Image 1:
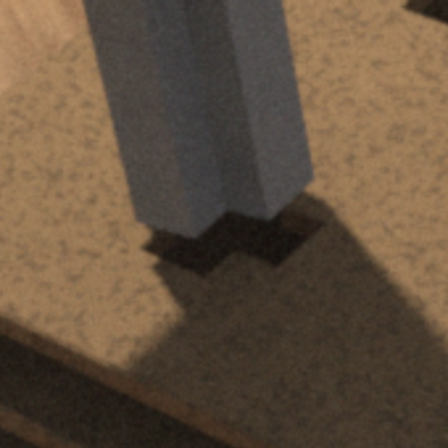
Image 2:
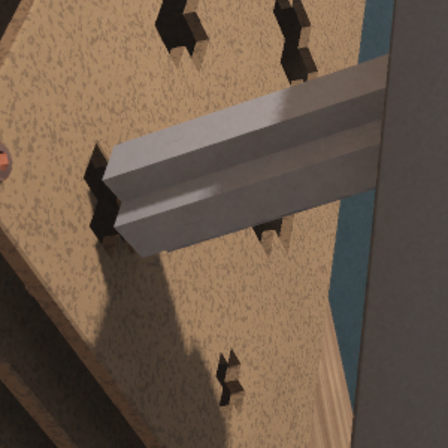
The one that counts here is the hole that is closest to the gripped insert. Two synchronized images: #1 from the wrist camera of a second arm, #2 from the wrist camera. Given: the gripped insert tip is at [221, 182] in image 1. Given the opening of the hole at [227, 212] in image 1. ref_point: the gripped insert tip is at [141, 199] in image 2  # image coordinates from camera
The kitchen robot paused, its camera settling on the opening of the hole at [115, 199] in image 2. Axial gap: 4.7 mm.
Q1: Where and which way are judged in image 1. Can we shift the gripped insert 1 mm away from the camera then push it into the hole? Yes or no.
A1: No. Tilt the gripped insert's tail end 8° right and 7° towards the camera, pivoting on its tip. Then make that move, and slide it straight in.
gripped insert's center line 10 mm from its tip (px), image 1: [202, 96]
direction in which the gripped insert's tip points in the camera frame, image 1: [0.21, 0.69, 0.69]
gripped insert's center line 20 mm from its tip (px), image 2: [247, 166]
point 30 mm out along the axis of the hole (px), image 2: [288, 171]
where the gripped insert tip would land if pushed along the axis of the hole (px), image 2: [114, 204]
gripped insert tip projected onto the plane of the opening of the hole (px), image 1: [223, 218]
